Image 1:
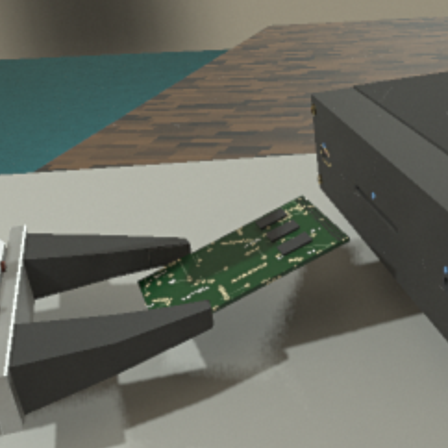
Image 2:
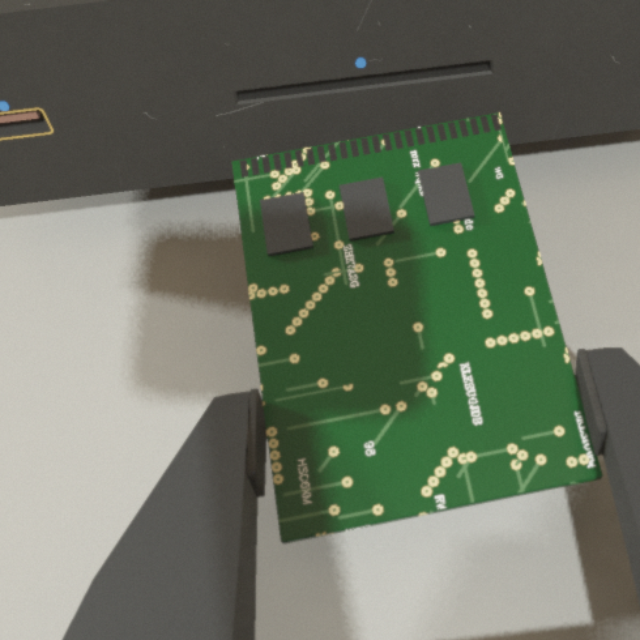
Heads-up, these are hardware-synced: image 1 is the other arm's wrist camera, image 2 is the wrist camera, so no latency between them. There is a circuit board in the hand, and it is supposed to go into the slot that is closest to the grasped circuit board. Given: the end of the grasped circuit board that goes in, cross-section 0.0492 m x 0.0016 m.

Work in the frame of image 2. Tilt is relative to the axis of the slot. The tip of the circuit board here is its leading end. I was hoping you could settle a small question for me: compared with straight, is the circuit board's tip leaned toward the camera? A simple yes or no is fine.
Yes

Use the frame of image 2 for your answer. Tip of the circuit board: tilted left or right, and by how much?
Left by 6°
